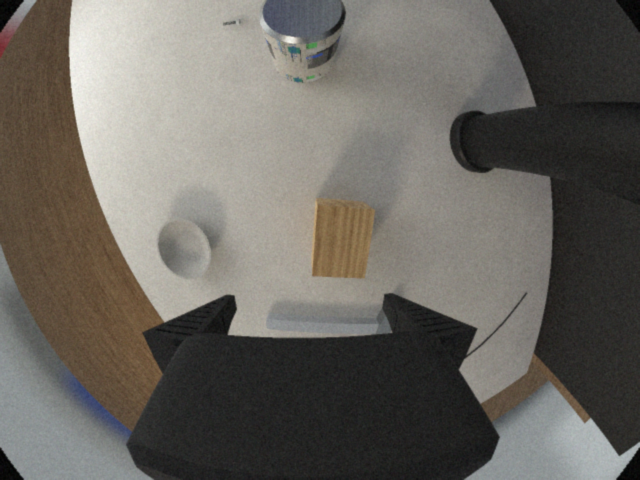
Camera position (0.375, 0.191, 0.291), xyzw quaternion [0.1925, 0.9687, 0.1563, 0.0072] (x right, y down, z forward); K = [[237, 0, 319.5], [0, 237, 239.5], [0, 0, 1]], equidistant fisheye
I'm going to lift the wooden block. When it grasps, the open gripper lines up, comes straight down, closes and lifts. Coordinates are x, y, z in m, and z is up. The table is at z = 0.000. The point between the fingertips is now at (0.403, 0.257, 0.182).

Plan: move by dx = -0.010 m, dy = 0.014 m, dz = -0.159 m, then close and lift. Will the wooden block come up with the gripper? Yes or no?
No

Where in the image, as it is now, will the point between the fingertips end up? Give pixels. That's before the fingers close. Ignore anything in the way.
(321, 235)

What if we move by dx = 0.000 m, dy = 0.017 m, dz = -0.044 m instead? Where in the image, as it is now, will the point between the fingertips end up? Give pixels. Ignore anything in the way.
(318, 288)

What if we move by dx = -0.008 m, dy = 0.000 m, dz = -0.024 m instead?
(321, 278)

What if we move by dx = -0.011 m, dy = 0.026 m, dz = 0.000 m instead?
(344, 329)

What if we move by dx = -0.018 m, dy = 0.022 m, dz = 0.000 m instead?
(353, 321)
